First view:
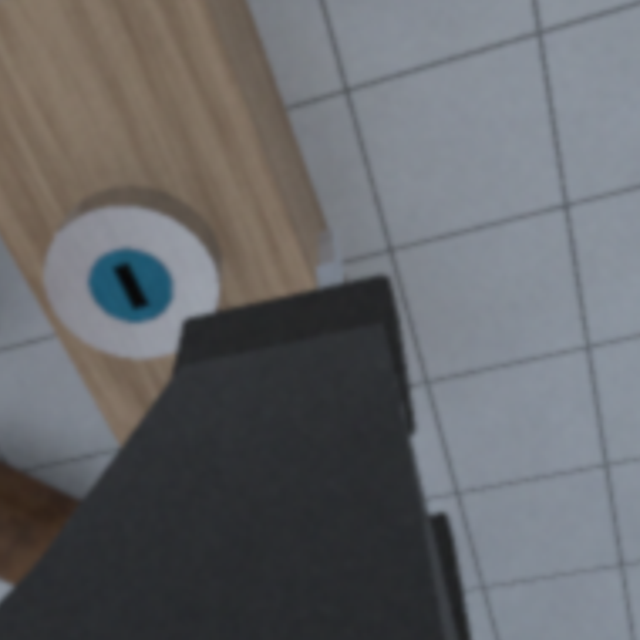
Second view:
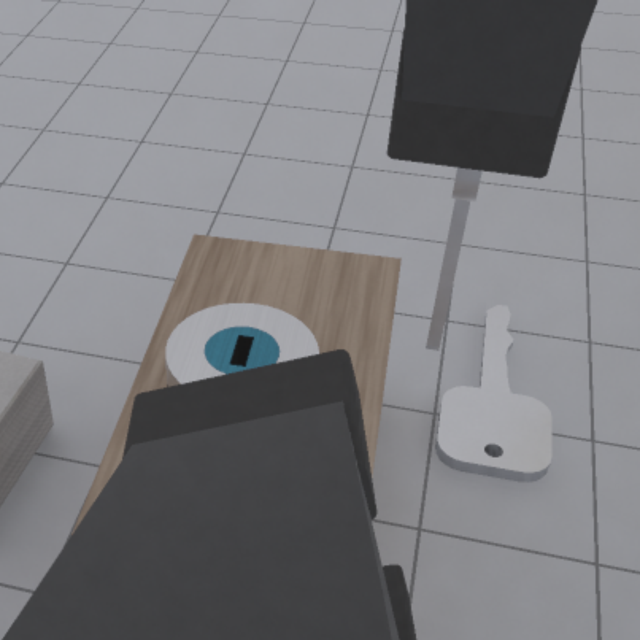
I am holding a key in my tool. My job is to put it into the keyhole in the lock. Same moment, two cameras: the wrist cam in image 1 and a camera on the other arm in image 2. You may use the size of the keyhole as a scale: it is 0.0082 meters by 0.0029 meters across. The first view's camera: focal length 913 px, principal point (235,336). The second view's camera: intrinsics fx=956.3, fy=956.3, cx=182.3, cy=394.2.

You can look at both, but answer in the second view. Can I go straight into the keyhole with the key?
Not yet. Turn the key 4° counterclockwise, as seen from its rear end. Shift the key 32 mm left. Then guide it straight in.
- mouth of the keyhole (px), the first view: (131,286)
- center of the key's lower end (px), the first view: (328,237)
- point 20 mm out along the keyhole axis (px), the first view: (107,361)
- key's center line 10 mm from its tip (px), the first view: (330,273)
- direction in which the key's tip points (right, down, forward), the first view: [0.07, -0.56, 0.83]
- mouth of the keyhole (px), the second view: (242,350)
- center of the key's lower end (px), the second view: (432,345)
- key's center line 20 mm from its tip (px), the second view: (453,246)
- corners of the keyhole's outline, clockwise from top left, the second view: (238,334), (254,337), (245,367), (229,364)
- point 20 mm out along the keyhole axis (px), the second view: (244,258)
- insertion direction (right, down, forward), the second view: [0.03, 0.72, 0.69]
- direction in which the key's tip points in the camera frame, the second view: [0.03, 0.72, 0.69]
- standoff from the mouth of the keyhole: 6 mm
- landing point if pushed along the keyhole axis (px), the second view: (427,371)
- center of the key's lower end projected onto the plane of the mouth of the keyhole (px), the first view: (328,218)
